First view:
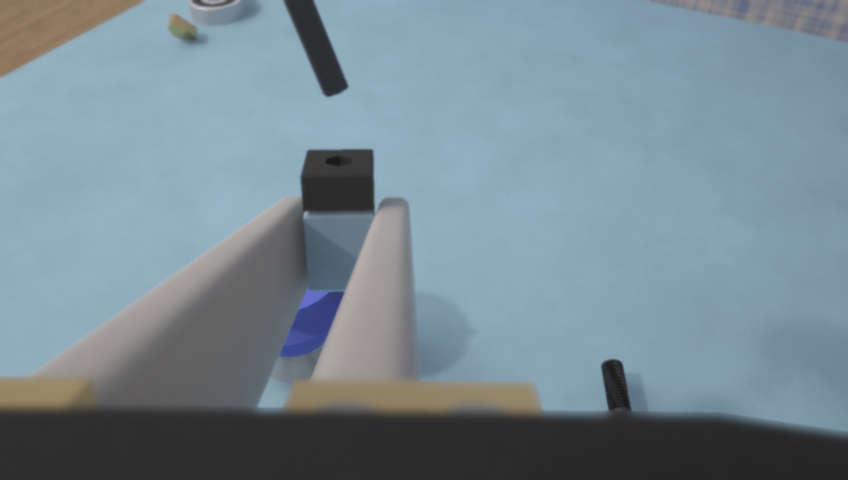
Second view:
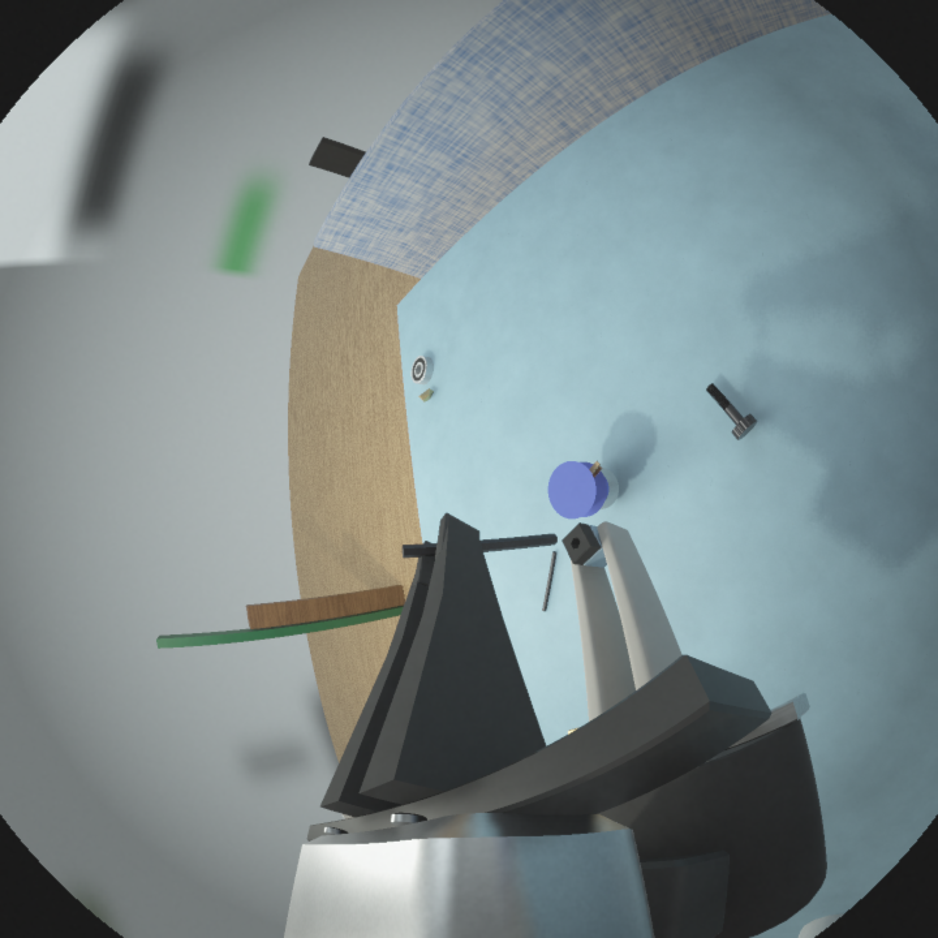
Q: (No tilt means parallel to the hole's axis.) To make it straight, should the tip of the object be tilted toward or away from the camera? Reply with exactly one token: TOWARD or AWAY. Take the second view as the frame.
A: AWAY
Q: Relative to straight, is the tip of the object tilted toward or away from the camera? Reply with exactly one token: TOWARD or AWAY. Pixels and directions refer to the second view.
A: TOWARD
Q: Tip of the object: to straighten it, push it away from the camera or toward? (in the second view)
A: Away
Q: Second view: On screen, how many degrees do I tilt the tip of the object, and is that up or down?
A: 14°, down
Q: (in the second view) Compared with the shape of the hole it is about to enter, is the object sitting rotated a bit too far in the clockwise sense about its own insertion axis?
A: No
